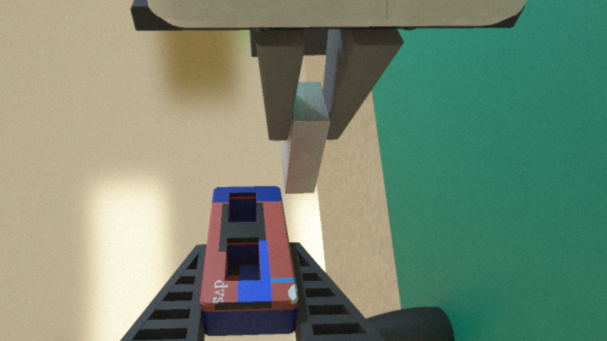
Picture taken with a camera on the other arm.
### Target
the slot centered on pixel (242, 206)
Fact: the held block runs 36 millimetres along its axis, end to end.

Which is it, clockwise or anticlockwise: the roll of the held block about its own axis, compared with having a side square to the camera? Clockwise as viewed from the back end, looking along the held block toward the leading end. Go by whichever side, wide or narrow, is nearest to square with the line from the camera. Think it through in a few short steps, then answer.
Across its leading end, its midline runs from (282, 173) to (310, 173)
Square to the camera, that would run from (282, 171) to (310, 175)
So it's rolled about 12° anticlockwise
Final answer: Anticlockwise
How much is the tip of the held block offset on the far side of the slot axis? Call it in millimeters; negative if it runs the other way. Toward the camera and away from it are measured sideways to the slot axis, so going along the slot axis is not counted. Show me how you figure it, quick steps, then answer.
Leading end at (296, 173), slot at (242, 206)
Gap along the axis ≈ 15.4 mm
Pushed straight in, it lands at (294, 204)
Its miss has a component of 3.3 px further from the camera
Scale that way ≈ 1.28 px/mm
Offset = 3.3 / 1.28 = 2.6 mm
Final answer: 2.6
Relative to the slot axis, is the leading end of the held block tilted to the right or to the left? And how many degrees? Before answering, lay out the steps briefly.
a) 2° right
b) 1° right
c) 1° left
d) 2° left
Leading end at (296, 173)
30 mm back along its center line: (305, 115)
If it were straight, that would be at (301, 102)
The difference has a component of 2.8 px to the right
At about 2.78 px/mm, that's 2.8 / 2.78 = 1.0 mm
Its back end leans asin(1.0 / 30) = 2° that way, so its leading end points to the left
Final answer: d
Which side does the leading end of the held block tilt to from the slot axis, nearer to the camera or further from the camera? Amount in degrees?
17° further
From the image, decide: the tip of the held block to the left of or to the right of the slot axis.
Right
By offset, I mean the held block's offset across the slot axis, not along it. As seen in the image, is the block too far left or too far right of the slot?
Too far right
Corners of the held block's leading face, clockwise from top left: (280, 155), (307, 154), (314, 193), (284, 193)
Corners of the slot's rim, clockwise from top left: (229, 192), (256, 192), (257, 221), (227, 222)
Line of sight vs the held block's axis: 44°
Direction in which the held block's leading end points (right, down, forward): [-0.02, 0.61, 0.79]
